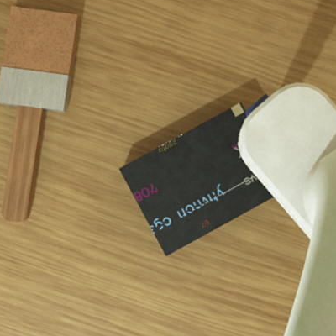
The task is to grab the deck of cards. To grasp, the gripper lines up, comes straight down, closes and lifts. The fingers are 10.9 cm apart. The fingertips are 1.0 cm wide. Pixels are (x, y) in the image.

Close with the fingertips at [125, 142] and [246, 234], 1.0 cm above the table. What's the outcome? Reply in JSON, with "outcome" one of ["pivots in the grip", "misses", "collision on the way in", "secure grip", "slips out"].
{"outcome": "secure grip"}
